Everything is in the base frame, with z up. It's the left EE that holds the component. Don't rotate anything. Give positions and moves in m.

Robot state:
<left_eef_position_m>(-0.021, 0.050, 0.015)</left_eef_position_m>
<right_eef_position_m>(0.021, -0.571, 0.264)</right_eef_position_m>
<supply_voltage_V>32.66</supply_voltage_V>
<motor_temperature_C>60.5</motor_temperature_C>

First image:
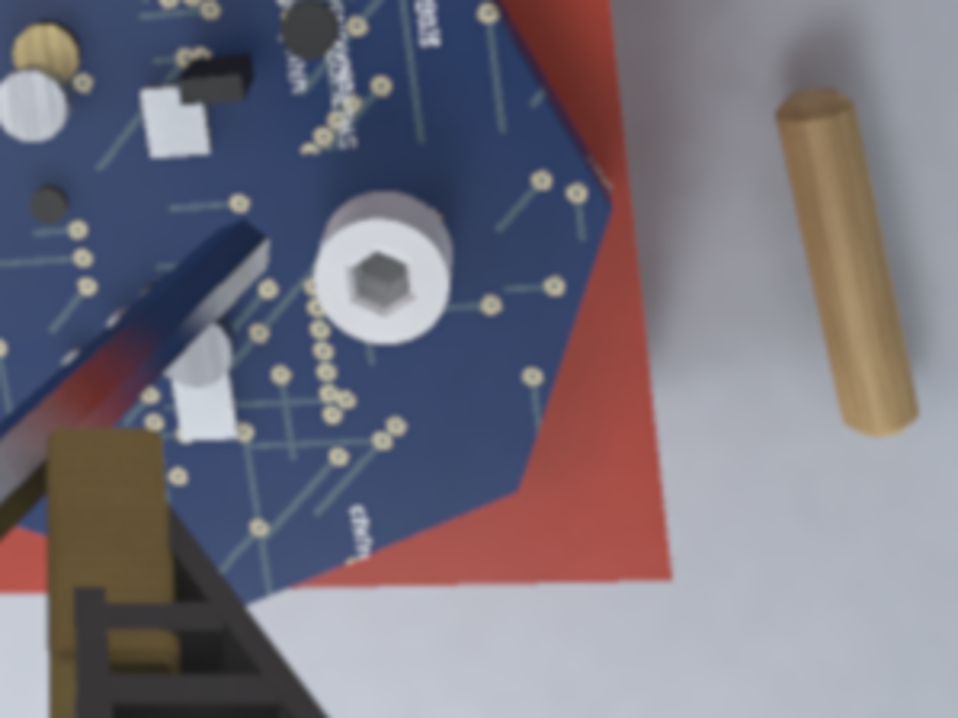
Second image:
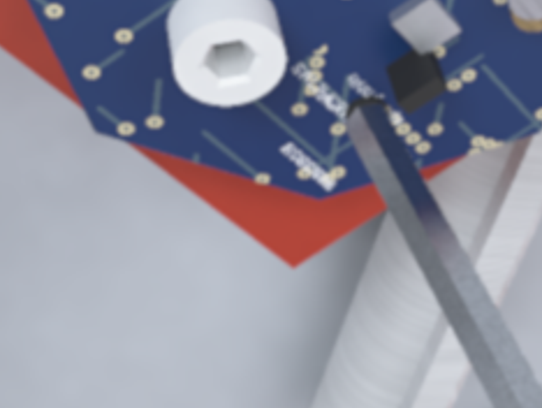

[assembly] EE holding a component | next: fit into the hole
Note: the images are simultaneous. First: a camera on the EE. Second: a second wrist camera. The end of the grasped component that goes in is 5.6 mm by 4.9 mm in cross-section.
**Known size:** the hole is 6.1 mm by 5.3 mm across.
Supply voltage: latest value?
32.66 V
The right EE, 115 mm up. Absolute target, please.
(0.021, -0.571, 0.379)
